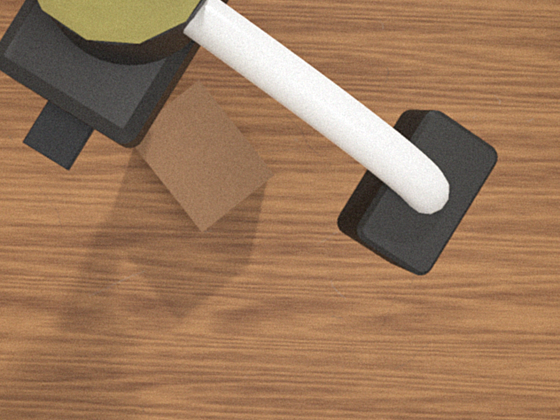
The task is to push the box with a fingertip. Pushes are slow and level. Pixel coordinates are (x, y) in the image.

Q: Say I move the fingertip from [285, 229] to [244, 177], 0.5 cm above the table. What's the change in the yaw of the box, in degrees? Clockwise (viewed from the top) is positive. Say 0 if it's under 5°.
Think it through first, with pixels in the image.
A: In the image, it goes mostly up.
The center of mass is at [200, 158].
The push's line passes right of the center of mass.
Pushing up, right of the center of mass, turns it counterclockwise.
Answer: -18
